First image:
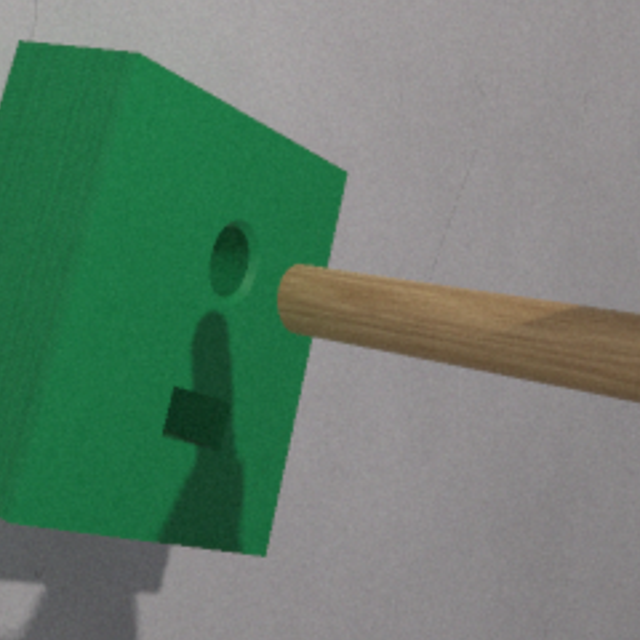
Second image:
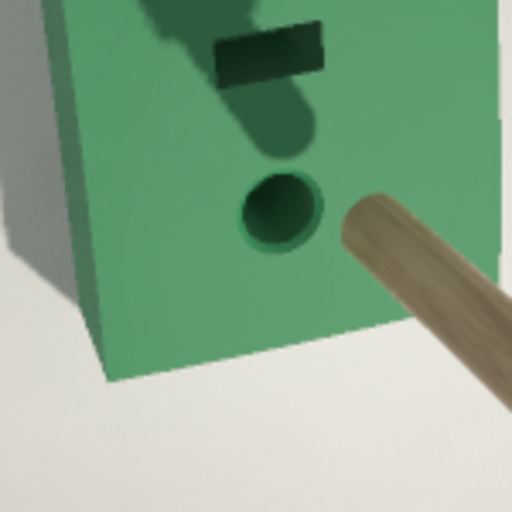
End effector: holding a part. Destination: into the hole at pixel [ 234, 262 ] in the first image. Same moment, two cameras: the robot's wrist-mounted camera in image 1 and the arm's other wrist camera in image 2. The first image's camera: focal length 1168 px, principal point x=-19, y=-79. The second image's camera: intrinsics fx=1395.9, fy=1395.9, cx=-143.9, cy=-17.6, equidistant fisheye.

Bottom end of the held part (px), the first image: x=298, y=298
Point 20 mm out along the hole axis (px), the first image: x=376, y=298
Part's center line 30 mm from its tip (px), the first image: x=551, y=342
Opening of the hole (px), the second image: x=280, y=212
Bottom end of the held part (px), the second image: x=371, y=225
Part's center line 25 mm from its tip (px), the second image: x=489, y=333
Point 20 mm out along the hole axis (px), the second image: x=337, y=283
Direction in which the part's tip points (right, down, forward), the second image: [-0.15, -0.27, 0.95]
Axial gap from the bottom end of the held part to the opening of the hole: 14.0 mm
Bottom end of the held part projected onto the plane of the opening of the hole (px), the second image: x=330, y=180
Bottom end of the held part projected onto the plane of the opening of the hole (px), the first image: x=202, y=273

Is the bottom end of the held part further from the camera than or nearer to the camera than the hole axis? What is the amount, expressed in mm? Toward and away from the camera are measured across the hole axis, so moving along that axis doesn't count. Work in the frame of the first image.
Nearer, 6.7 mm

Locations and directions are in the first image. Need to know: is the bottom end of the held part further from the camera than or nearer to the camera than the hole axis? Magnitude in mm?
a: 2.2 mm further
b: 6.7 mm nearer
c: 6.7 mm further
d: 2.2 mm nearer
b

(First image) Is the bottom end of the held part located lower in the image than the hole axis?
Yes

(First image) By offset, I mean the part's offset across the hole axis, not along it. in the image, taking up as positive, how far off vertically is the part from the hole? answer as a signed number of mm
-2.3 mm

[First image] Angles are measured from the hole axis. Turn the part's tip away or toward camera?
toward

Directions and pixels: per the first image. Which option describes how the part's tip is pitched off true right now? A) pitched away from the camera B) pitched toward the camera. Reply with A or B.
A

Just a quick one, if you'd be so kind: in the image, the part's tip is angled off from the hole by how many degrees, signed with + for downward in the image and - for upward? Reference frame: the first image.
+4°

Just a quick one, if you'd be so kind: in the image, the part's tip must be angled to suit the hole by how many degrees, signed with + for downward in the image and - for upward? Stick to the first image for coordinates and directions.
-4°

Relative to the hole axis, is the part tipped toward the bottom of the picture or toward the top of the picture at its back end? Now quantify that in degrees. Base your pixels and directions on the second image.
Down, 3 degrees

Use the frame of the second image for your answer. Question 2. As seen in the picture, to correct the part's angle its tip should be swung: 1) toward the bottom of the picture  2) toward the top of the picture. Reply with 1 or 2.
1
